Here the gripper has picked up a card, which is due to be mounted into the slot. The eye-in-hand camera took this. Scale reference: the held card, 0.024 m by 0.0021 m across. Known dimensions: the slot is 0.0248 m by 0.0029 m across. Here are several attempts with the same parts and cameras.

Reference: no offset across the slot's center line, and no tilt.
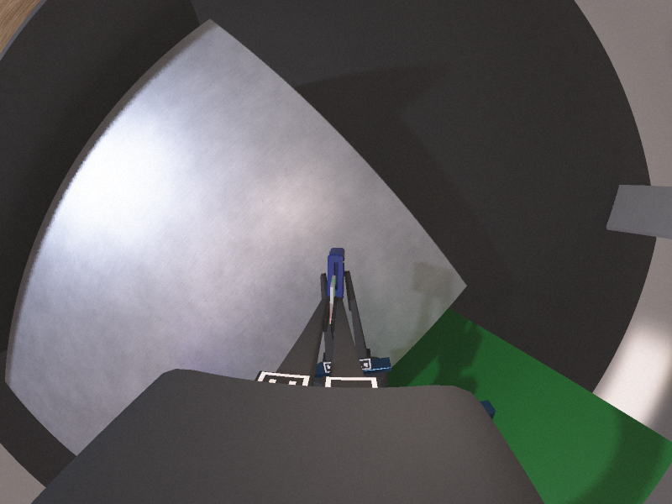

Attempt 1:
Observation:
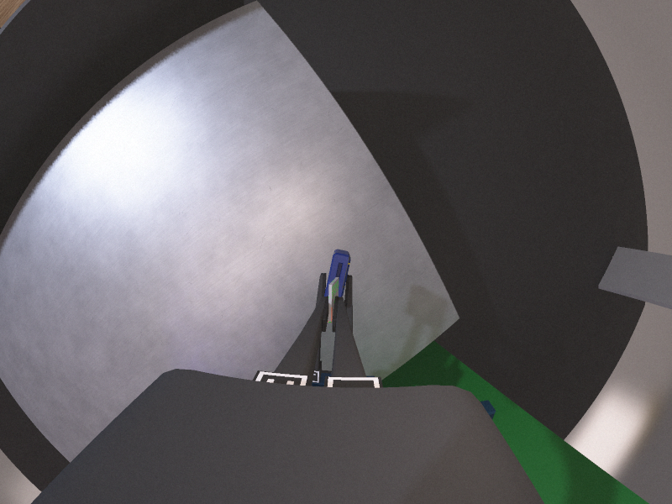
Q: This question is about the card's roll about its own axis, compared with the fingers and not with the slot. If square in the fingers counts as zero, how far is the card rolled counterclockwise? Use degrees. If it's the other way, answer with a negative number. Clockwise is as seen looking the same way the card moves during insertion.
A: 0.0
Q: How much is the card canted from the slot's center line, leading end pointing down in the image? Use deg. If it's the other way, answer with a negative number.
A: 1.3
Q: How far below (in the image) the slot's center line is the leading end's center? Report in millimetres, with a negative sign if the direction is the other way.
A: 6.7
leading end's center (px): [337, 293]
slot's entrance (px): [337, 278]

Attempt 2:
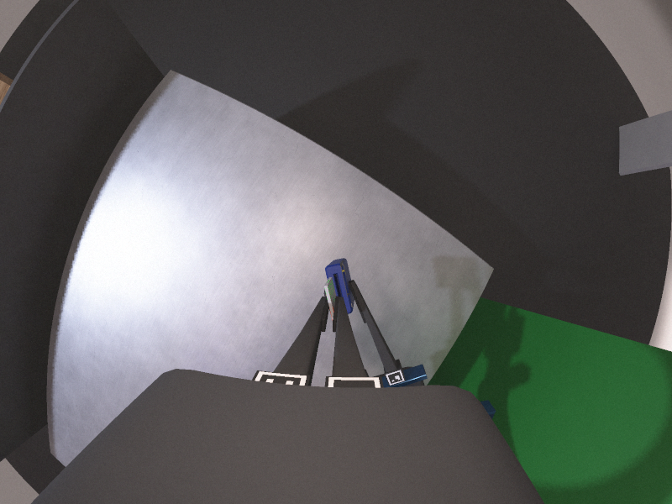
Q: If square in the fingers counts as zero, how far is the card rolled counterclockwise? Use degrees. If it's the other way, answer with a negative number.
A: 14.0
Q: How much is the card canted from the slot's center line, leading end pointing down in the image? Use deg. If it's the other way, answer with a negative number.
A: 0.4
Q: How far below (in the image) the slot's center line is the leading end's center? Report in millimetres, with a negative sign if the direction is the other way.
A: -1.5
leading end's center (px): [334, 293]
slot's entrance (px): [338, 288]

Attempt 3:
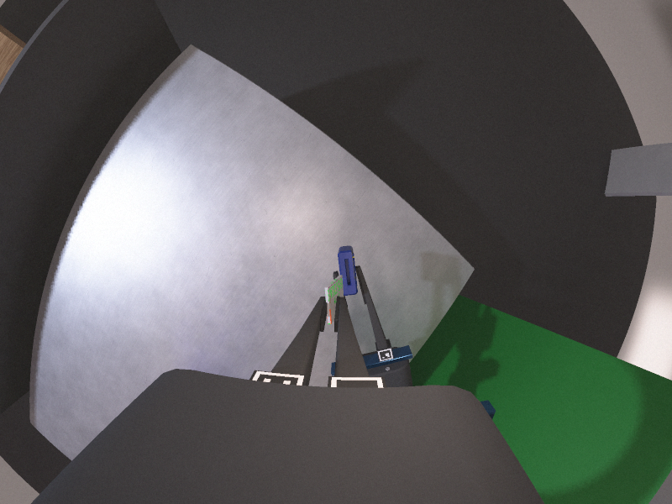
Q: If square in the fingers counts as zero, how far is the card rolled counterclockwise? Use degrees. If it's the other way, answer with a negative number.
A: 5.5
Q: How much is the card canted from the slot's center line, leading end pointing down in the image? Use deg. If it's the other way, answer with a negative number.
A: -2.5
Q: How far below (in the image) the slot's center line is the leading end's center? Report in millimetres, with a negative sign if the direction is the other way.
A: 2.2
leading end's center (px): [342, 291]
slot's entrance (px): [348, 272]

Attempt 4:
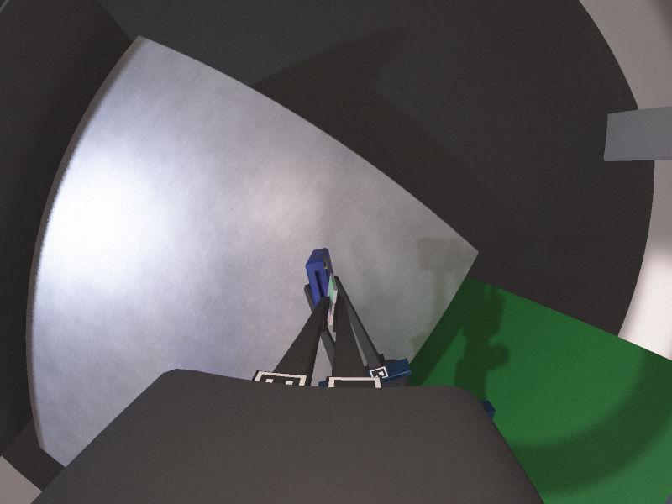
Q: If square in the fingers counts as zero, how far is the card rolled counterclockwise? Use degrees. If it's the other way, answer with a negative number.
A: -6.8
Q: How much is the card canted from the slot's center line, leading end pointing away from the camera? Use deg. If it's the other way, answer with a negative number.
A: -1.2
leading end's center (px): [329, 289]
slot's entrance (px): [320, 287]
